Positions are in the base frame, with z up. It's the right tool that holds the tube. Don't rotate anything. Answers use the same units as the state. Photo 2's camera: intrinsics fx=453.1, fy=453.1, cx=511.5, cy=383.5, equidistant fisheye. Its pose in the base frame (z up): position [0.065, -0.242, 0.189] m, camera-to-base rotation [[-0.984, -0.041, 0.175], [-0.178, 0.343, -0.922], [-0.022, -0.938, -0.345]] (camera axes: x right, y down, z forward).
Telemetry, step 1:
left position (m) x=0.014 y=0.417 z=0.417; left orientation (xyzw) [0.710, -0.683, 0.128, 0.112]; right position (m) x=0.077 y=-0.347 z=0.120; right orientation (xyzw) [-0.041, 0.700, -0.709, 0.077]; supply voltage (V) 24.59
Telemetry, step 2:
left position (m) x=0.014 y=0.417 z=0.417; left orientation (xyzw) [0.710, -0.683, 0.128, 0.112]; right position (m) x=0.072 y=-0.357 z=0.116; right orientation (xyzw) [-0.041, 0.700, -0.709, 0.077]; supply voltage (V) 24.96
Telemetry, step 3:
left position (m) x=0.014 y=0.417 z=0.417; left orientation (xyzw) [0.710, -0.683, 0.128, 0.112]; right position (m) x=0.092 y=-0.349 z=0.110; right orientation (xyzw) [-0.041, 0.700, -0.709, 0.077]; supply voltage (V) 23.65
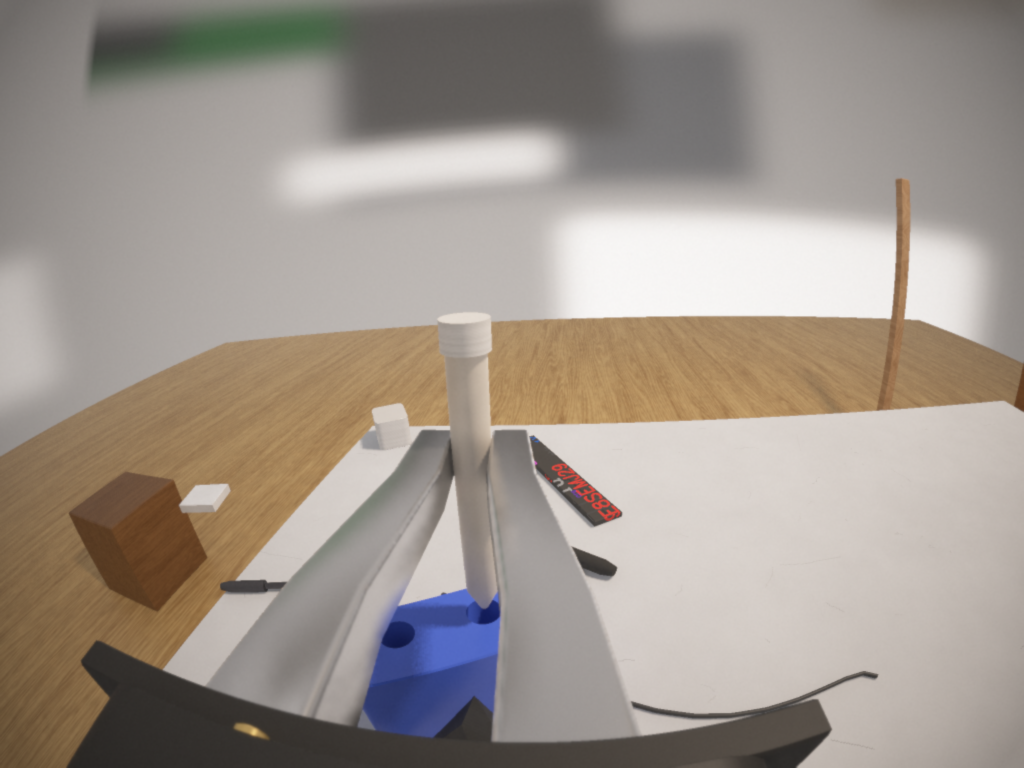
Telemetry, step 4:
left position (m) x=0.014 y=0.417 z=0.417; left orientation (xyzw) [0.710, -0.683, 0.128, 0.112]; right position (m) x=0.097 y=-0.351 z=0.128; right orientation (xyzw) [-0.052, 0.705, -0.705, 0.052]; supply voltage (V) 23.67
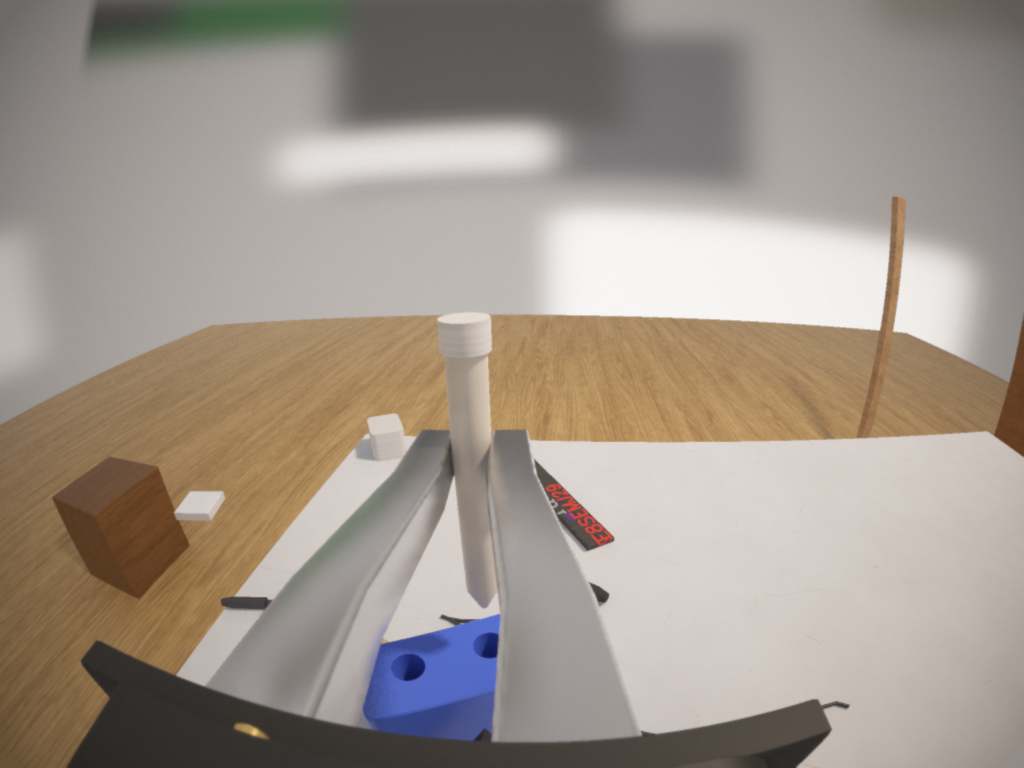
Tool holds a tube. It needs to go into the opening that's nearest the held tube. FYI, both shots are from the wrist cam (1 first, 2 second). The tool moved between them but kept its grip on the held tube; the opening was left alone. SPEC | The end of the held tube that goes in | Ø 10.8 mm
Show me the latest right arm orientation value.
[-0.052, 0.705, -0.705, 0.052]
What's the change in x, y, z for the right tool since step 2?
x=0.025 y=0.006 z=0.012
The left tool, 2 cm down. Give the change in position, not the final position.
x=0.000 y=0.000 z=-0.020
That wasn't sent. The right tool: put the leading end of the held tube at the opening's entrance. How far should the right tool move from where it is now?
x=-0.001 y=0.000 z=-0.023
